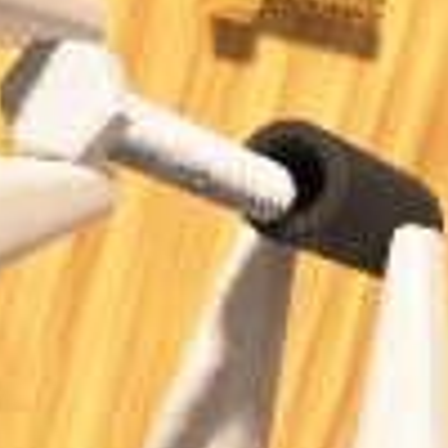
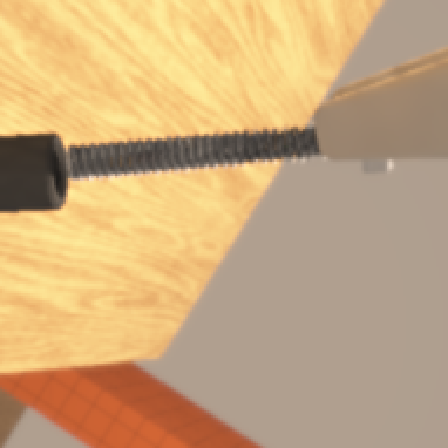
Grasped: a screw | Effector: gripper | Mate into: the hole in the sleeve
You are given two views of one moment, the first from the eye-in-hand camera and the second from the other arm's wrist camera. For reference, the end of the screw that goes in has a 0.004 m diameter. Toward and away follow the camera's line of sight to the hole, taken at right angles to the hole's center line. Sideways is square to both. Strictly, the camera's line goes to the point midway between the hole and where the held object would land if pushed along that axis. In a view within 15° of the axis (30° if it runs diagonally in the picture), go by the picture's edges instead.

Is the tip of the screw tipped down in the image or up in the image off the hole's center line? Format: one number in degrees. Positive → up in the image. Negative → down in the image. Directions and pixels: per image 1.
-0.5

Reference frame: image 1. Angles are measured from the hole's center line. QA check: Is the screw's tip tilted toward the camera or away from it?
The tip is tilted 2.3° toward the camera.

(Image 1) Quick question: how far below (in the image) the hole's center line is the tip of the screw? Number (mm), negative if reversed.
1

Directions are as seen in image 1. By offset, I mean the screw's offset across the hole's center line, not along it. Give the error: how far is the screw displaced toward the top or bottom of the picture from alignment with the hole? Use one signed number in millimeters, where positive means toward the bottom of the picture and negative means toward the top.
+1 mm

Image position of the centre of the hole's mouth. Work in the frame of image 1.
[287, 179]

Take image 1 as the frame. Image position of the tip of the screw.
[266, 192]

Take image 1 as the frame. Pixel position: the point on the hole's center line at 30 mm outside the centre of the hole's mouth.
[116, 102]

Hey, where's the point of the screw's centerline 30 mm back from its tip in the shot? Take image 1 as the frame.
[72, 105]

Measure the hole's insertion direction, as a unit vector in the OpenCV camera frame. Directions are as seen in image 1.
[0.21, 0.03, 0.98]

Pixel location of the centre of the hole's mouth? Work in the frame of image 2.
[59, 171]

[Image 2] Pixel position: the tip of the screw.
[70, 163]

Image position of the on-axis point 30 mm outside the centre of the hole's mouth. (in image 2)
[350, 157]

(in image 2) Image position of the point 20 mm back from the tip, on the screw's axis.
[264, 146]

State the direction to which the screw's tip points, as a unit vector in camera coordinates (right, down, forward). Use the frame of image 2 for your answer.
[-0.98, 0.07, 0.17]

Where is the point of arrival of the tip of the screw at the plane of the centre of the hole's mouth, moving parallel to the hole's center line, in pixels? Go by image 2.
[56, 164]

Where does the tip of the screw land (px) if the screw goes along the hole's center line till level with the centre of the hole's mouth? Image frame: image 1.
[273, 195]

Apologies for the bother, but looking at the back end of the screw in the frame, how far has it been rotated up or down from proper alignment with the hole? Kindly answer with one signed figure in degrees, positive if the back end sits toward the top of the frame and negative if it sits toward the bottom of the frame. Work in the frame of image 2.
+2.1°

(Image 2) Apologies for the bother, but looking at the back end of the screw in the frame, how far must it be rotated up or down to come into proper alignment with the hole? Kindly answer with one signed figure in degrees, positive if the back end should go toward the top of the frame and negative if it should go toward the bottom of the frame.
-2.1°
